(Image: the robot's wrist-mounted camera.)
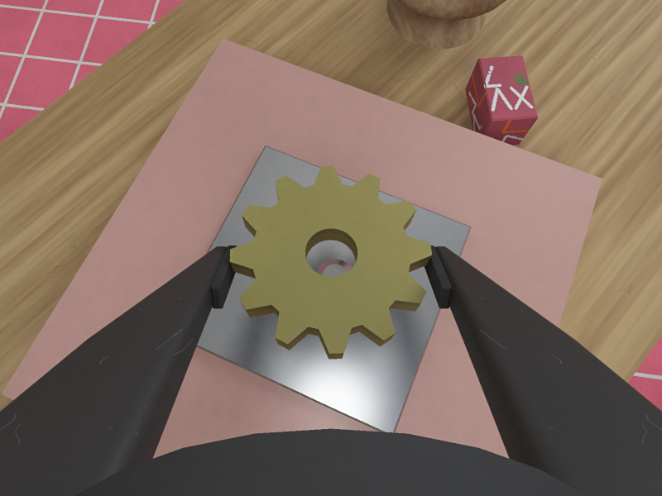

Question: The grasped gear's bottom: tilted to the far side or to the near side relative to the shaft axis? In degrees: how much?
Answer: Near side, 5 deg
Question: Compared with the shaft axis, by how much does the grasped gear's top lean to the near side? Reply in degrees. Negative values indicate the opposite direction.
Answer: -5
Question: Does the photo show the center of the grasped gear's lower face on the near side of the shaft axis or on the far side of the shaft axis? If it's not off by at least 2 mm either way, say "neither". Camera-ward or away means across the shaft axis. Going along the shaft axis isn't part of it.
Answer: neither
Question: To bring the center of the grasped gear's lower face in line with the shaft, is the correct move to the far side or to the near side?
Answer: Near side
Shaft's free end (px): (335,276)
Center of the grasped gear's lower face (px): (330,262)
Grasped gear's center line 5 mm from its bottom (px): (331,255)
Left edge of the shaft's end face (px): (322,276)
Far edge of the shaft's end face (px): (335,263)
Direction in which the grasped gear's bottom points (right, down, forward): [-0.03, 0.39, 0.92]
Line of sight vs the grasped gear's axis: 21 deg
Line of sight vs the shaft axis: 15 deg
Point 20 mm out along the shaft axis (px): (335,254)
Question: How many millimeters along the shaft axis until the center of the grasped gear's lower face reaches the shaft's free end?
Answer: Unclear from nearly end-on: probably 0 to 10 mm. A side view would help.
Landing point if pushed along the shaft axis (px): (330,271)
